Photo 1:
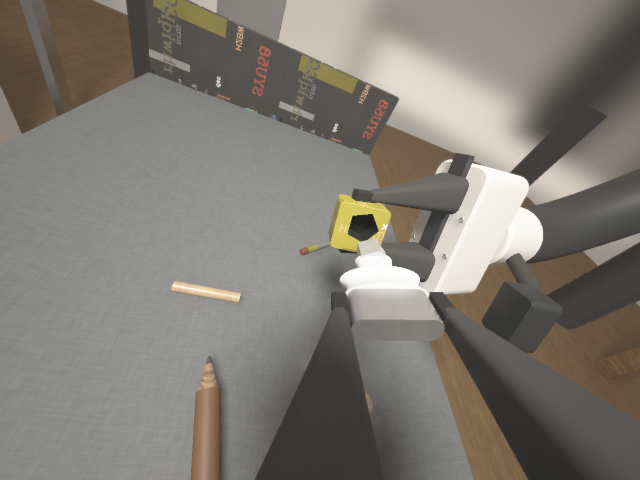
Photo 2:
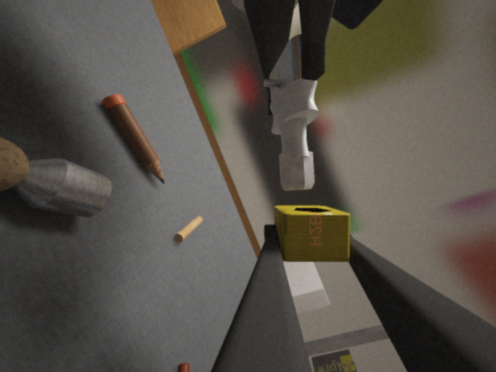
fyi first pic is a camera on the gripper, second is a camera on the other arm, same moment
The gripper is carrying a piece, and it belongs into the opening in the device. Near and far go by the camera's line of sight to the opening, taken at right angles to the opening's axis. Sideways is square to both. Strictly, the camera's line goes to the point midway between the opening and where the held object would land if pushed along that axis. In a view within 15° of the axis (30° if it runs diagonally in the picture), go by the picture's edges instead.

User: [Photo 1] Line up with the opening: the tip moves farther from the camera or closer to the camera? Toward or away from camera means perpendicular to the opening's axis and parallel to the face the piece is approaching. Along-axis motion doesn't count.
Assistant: Closer

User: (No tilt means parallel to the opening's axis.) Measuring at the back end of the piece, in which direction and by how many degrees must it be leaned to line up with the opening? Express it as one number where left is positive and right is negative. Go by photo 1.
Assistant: -2.7°

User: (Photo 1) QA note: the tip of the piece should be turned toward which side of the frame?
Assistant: Left
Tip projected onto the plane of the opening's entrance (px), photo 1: (365, 241)

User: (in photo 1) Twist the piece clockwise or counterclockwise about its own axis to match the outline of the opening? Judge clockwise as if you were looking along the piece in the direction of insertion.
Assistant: Clockwise

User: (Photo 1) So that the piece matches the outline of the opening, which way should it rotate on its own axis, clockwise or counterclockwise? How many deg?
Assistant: 12.2° clockwise
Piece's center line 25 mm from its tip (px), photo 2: (293, 144)
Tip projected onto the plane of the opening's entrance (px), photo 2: (296, 210)
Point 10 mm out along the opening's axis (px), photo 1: (365, 232)
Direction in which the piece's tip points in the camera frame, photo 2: [0.07, 1.00, 0.01]
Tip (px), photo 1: (368, 248)
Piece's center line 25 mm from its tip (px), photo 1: (375, 269)
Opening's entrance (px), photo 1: (362, 227)
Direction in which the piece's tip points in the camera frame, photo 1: [0.01, -0.44, 0.90]
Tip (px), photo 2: (296, 189)
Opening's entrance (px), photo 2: (311, 209)
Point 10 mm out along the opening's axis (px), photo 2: (311, 192)

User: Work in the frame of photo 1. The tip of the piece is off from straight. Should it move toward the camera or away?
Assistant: away

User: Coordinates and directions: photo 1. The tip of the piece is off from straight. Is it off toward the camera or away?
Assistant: toward

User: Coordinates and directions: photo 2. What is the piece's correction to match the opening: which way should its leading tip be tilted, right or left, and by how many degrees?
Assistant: Left, 3.8 degrees

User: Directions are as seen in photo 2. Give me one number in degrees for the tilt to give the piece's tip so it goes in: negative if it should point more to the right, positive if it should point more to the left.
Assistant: +3.8°

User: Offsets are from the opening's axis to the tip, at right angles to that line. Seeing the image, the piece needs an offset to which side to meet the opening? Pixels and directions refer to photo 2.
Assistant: The right

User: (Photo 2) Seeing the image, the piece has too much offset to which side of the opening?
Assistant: The left
